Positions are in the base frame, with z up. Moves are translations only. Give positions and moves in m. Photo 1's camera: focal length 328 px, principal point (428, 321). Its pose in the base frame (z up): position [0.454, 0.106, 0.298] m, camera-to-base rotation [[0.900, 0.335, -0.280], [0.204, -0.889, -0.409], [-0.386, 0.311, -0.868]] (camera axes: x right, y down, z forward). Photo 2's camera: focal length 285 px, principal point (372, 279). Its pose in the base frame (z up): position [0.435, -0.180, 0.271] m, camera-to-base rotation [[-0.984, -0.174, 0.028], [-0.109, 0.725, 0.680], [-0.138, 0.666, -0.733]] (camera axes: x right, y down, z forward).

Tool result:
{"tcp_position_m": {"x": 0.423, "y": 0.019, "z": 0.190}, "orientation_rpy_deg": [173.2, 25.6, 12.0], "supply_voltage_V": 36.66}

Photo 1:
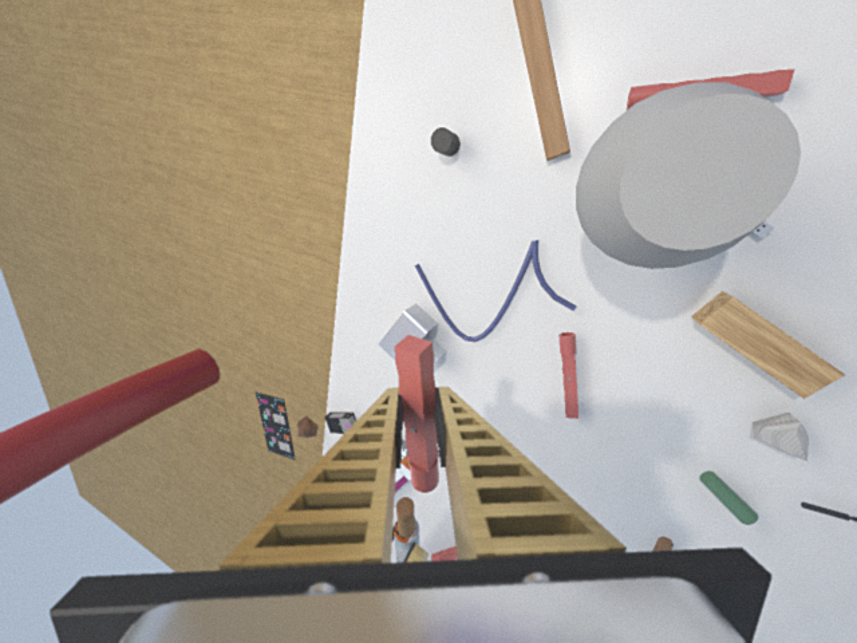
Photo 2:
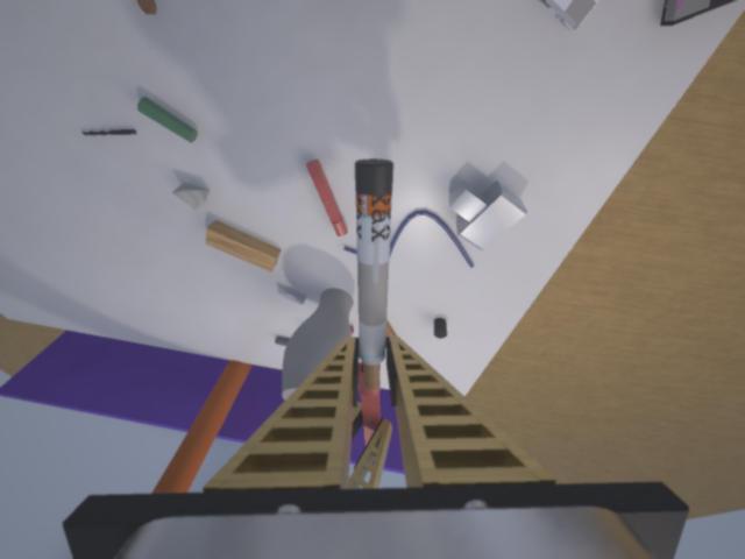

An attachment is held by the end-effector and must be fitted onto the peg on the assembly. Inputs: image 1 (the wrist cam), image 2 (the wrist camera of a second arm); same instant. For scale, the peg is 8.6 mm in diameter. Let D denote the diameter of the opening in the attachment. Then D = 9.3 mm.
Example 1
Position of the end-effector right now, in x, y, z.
{"x": 0.423, "y": 0.019, "z": 0.190}
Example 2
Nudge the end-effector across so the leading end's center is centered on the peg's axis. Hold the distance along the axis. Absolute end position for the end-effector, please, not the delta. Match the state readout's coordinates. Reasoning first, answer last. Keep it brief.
Now at {"x": 0.423, "y": 0.019, "z": 0.190}
Move by {"x": -0.004, "y": -0.003, "z": 0.013}
x: 0.423 - 0.004 = 0.419
y: 0.019 - 0.003 = 0.016
z: 0.190 + 0.013 = 0.203
=> {"x": 0.419, "y": 0.016, "z": 0.203}
